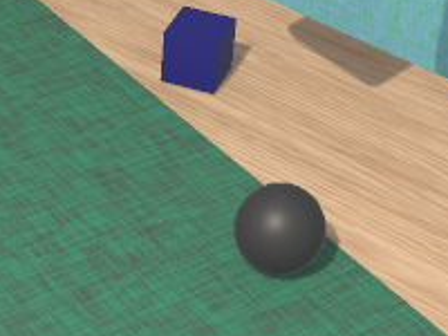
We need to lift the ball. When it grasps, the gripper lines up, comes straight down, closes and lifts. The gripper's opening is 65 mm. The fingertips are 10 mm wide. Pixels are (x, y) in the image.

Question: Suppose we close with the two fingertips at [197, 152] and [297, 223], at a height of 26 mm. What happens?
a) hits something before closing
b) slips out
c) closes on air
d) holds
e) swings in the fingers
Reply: a
